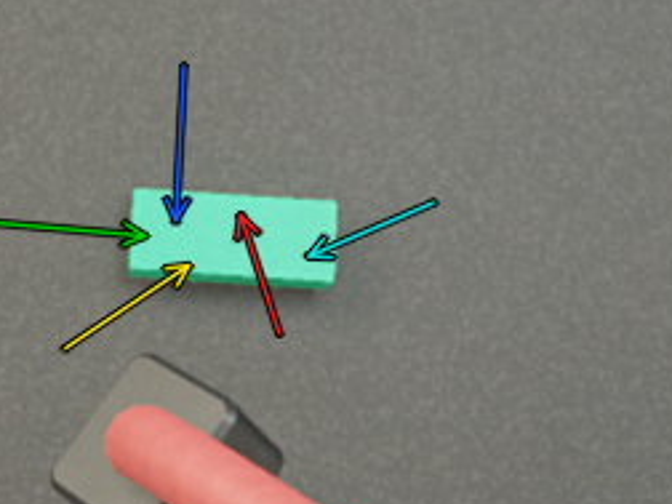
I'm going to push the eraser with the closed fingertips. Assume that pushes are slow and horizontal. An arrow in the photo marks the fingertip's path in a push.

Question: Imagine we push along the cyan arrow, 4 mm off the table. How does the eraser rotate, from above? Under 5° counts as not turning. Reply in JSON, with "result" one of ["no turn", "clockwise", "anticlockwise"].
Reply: {"result": "clockwise"}
